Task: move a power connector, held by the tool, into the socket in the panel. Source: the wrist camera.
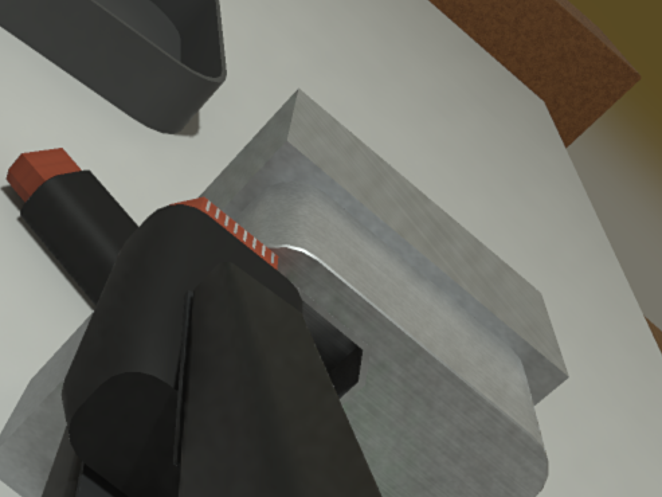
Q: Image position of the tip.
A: [218, 250]
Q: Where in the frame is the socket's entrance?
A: [300, 343]
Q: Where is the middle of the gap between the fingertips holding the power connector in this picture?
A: [181, 367]
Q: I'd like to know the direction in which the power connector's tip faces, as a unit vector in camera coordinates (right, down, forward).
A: [0.12, -0.33, 0.94]
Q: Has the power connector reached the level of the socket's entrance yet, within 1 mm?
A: yes
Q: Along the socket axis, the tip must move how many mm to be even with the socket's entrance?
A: 0 mm
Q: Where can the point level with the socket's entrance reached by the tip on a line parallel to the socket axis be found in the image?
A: [218, 249]
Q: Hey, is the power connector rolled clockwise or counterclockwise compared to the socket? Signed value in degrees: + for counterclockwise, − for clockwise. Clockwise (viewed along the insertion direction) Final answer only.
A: 0.0
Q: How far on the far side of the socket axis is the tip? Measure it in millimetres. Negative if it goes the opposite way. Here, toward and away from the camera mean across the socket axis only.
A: -13
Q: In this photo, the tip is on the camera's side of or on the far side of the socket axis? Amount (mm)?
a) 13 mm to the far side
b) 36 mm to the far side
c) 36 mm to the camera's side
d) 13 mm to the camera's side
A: d
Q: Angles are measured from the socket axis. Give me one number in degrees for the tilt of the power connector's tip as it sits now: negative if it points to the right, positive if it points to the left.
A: +2.1°
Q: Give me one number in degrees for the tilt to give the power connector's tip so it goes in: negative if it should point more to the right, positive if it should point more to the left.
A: -2.1°
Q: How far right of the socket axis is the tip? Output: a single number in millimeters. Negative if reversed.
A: -16
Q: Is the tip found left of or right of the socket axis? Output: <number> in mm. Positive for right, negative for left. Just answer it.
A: -16
